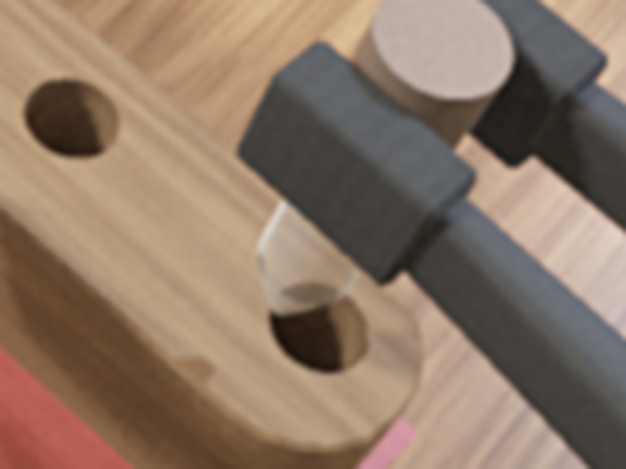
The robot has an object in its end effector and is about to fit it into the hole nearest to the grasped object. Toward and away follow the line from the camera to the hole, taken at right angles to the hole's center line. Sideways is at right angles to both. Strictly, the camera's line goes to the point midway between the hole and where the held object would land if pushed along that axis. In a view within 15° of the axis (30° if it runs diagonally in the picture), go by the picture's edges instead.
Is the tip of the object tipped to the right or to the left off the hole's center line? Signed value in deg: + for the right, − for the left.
0

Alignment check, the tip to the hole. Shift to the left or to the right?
right

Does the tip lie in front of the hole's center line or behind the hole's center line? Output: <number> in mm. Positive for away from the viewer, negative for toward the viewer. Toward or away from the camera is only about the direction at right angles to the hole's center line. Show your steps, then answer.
Tip at (280, 304), hole at (319, 327)
Gap along the axis ≈ 6.2 mm
Pushed straight in, it lands at (258, 338)
Its miss has a component of 41.8 px toward the viewer
Scale that way ≈ 9.33 px/mm
Offset = 41.8 / 9.33 = 4.5 mm
Final answer: -4.5
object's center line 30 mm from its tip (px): (401, 107)
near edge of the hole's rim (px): (295, 363)
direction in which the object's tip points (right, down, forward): [-0.12, 0.53, 0.84]
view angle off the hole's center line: 35°
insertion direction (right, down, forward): [-0.14, 0.54, 0.83]
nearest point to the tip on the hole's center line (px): (342, 293)
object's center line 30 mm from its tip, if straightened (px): (406, 103)
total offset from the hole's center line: 5.9 mm
